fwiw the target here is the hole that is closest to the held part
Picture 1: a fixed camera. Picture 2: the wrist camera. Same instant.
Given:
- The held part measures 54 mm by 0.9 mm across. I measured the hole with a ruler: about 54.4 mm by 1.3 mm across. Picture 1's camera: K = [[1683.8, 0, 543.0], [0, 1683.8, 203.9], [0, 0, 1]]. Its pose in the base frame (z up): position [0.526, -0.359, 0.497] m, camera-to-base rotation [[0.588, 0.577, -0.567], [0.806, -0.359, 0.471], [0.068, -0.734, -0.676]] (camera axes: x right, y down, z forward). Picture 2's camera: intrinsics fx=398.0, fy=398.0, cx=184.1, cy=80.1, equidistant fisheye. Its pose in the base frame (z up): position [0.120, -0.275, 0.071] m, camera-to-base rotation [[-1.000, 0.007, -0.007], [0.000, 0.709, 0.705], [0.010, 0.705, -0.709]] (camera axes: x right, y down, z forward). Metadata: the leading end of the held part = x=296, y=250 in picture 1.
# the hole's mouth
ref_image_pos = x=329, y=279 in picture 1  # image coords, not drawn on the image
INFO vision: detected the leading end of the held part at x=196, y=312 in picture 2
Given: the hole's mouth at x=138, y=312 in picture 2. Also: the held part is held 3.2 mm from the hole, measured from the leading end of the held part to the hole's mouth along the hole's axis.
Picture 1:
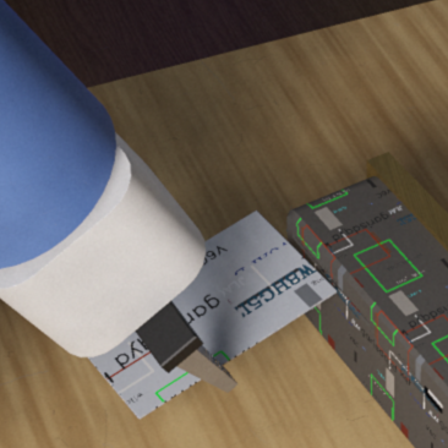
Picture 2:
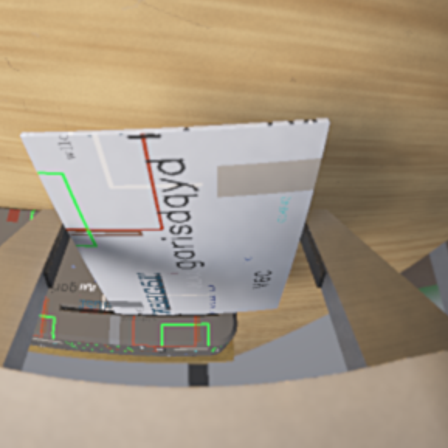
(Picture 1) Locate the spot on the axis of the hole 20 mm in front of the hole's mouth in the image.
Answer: x=283, y=299

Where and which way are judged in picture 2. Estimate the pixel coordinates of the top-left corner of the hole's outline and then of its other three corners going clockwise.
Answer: x=64, y=305, x=215, y=310, x=215, y=314, x=63, y=309

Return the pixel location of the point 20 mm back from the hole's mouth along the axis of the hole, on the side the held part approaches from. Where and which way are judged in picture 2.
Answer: x=131, y=299

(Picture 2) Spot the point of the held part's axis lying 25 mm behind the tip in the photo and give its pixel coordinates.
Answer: x=191, y=283

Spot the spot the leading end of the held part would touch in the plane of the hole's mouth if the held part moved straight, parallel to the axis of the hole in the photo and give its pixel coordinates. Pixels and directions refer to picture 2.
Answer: x=195, y=314

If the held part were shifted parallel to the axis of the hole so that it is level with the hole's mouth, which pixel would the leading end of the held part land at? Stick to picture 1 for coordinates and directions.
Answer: x=303, y=247

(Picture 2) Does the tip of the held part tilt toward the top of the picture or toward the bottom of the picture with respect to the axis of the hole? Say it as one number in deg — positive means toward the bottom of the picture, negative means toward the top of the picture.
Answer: 8

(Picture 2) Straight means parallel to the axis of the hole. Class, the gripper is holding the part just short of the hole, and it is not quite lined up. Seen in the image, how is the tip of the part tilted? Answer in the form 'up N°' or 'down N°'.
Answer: down 8°

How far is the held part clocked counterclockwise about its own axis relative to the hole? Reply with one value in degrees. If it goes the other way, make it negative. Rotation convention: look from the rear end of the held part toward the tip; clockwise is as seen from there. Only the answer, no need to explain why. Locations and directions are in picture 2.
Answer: -1

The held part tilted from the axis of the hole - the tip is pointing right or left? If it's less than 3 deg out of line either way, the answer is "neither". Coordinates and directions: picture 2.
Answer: right

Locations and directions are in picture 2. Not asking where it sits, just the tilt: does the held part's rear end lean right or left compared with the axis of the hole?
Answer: left

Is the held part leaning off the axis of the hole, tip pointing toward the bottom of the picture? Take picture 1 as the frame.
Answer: no

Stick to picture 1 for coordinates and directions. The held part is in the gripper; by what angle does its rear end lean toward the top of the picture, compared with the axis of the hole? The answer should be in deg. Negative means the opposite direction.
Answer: -9
